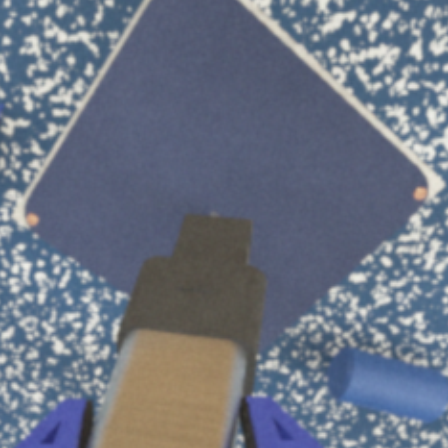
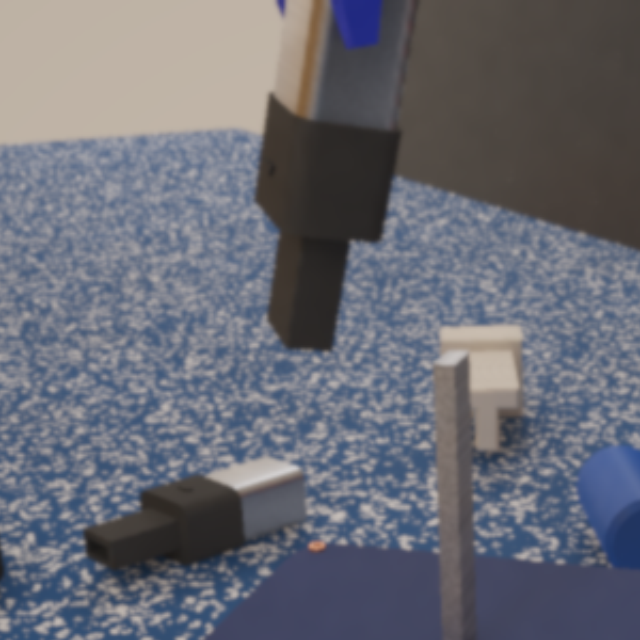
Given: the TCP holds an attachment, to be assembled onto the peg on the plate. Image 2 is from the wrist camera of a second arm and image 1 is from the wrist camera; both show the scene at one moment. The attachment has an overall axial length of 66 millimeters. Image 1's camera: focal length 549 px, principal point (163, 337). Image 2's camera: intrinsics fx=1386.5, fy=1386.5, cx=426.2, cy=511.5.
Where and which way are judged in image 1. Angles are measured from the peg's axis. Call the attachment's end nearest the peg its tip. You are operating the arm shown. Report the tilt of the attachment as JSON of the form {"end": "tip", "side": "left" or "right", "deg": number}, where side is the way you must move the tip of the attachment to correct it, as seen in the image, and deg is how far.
{"end": "tip", "side": "left", "deg": 9}
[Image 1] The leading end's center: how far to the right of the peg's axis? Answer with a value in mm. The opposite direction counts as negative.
-1
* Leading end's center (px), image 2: (298, 336)
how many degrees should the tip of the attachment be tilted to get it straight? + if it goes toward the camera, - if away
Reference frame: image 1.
-10°
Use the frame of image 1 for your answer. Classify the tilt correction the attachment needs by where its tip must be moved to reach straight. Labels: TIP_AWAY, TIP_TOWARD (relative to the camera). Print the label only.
TIP_AWAY
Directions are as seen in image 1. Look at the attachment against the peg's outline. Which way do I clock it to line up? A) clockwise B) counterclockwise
A
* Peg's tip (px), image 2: (451, 357)
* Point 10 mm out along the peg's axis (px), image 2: (450, 307)
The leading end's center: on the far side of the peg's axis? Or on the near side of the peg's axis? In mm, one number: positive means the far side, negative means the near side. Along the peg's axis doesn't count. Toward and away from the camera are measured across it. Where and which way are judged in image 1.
-31
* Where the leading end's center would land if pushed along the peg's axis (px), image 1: (218, 217)
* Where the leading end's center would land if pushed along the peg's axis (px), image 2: (301, 380)
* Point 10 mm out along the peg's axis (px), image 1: (224, 345)
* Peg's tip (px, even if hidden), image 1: (223, 323)
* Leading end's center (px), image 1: (218, 232)
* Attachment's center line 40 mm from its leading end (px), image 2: (333, 117)
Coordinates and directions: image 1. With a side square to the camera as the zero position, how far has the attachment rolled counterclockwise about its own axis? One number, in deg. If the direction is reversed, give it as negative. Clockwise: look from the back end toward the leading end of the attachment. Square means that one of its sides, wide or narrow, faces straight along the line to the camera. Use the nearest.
10
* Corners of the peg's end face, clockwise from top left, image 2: (432, 363), (449, 350), (469, 351), (454, 364)
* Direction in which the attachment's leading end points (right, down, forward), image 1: [0.21, -0.72, 0.66]
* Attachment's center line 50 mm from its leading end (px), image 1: (175, 409)
